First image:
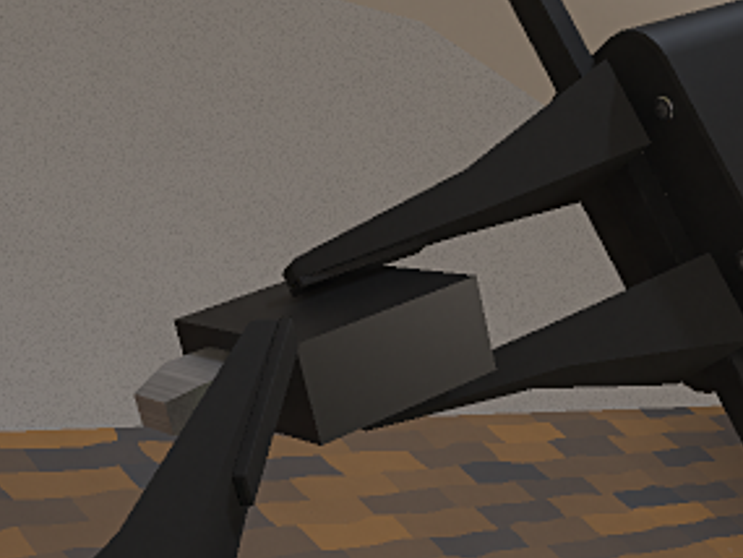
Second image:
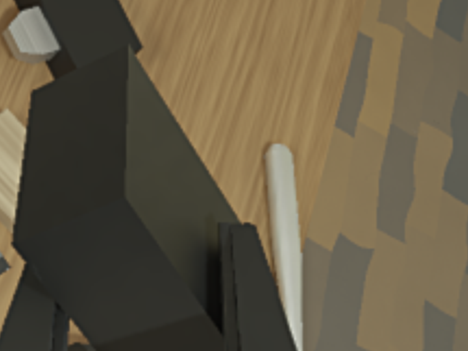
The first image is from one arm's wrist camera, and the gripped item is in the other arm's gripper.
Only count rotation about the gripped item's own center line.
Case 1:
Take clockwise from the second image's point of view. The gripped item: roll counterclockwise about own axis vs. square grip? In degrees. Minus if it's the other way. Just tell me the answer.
28
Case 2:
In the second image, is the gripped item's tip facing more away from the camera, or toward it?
away
